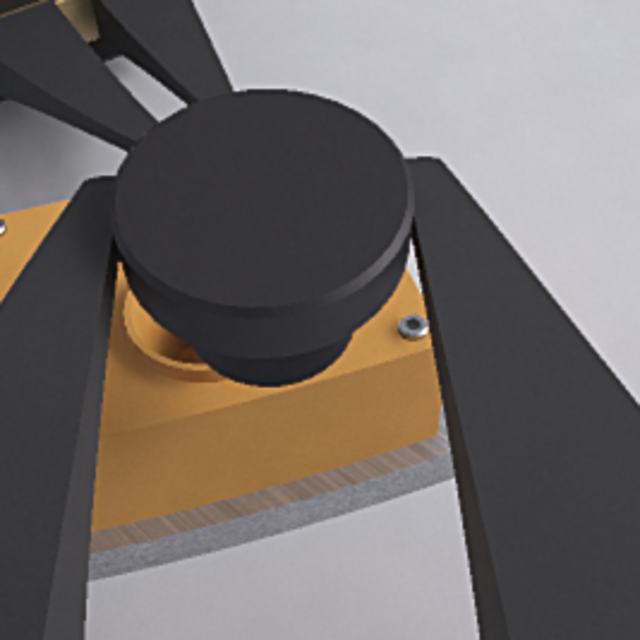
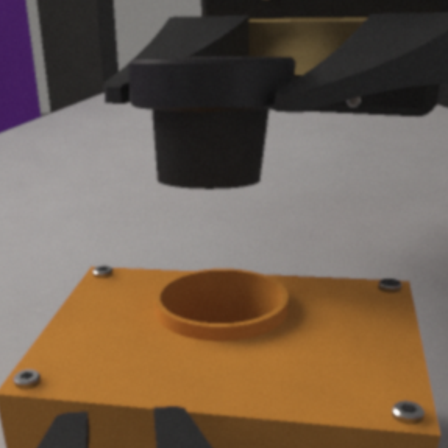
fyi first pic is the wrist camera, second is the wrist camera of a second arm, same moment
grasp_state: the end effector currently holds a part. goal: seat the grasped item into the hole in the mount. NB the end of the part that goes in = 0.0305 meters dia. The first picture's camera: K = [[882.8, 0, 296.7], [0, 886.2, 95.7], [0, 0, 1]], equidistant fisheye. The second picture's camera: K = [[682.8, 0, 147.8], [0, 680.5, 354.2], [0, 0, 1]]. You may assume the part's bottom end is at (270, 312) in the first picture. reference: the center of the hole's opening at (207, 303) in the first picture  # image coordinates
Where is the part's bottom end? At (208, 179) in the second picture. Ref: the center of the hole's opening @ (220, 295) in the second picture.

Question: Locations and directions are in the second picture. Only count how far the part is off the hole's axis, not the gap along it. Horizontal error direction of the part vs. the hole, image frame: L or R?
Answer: L
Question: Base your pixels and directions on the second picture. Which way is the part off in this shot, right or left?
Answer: It's off to the left.
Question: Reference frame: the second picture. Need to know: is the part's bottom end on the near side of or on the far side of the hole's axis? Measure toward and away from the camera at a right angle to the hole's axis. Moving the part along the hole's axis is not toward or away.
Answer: far side
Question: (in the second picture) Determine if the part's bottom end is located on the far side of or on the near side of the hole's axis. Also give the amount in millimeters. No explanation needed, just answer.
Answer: 27 mm to the far side
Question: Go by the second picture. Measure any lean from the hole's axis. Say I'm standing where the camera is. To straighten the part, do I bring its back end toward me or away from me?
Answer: Toward
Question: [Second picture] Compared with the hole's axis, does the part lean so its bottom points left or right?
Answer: left
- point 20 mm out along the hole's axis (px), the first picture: (195, 231)
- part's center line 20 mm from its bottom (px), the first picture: (264, 235)
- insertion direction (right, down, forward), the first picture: [0.04, 0.82, 0.57]
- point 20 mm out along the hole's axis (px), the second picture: (220, 221)
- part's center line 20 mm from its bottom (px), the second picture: (210, 102)
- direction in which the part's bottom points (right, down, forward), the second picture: [0.01, 0.91, 0.41]
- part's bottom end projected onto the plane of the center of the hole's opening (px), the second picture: (209, 255)
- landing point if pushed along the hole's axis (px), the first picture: (278, 392)
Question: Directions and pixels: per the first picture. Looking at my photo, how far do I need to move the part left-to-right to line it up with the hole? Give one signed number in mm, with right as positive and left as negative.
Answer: -11 mm
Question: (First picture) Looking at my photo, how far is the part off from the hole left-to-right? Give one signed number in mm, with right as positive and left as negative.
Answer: +11 mm
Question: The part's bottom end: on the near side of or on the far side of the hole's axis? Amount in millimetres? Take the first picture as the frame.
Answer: 25 mm to the near side
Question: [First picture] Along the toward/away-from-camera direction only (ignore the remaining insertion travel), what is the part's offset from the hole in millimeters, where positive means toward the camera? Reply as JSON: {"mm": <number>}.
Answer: {"mm": 25}
